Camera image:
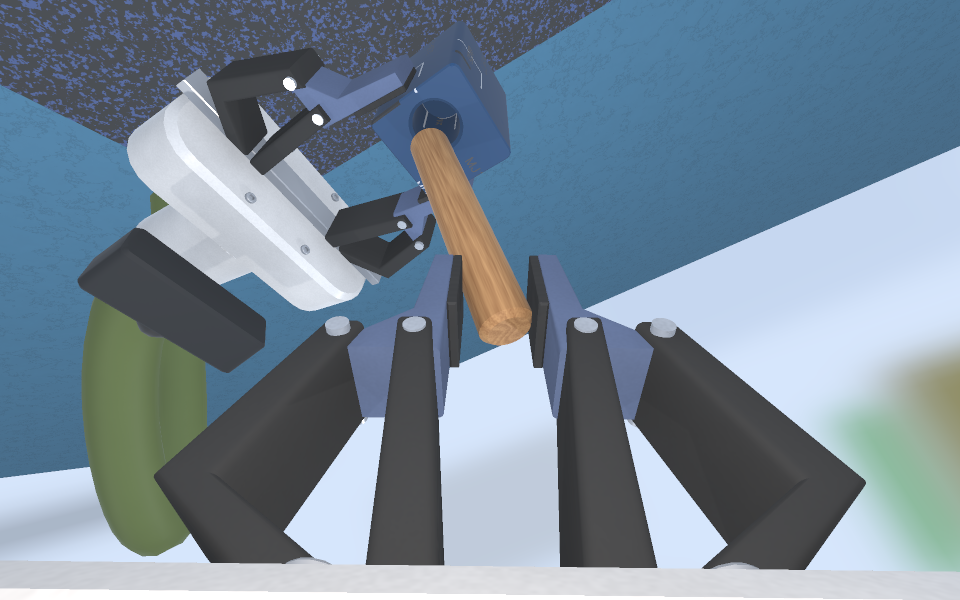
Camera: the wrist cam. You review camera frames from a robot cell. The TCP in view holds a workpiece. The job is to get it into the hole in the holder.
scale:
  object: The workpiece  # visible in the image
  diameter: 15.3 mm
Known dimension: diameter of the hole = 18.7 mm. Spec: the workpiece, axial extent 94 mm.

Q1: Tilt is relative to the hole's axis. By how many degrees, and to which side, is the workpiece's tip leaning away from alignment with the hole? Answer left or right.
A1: 19 degrees, left
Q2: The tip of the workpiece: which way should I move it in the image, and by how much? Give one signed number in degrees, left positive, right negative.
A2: -19°
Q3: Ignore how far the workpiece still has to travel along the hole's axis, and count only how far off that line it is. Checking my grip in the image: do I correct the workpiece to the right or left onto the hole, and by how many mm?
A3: Right, 1 mm
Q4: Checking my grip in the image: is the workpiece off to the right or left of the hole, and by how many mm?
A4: Left, 1 mm
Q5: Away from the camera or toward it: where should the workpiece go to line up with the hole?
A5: Toward it
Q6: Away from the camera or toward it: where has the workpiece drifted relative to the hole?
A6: Away from it
